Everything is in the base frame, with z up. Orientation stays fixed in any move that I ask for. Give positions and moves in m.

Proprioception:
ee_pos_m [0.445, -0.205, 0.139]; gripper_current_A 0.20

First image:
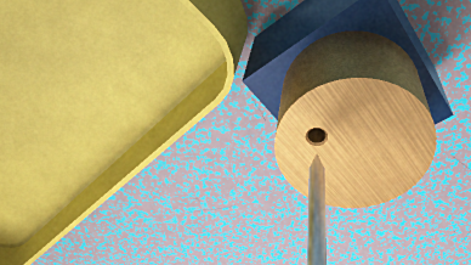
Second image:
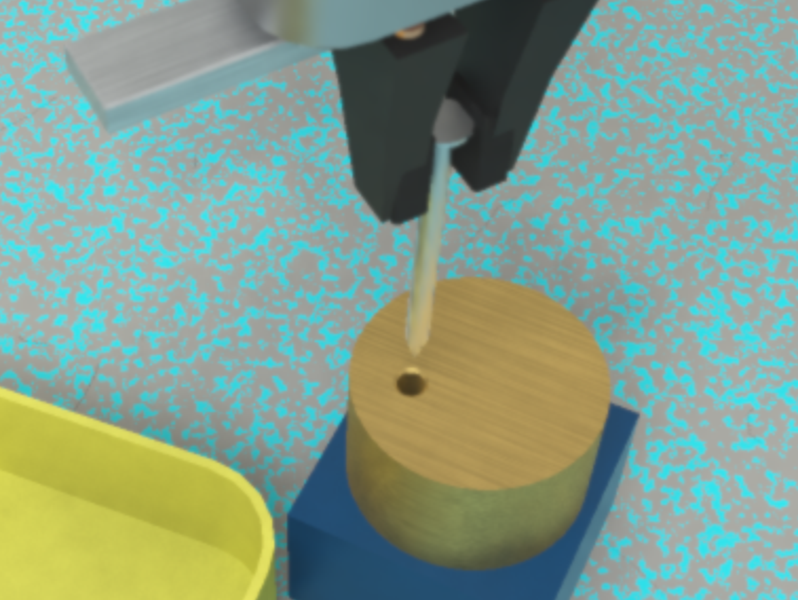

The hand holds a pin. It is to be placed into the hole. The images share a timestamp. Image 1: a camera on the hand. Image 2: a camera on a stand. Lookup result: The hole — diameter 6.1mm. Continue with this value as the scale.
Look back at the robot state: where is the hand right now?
[0.445, -0.205, 0.139]

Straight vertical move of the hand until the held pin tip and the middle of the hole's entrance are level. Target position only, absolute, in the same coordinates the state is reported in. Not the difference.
[0.445, -0.205, 0.129]
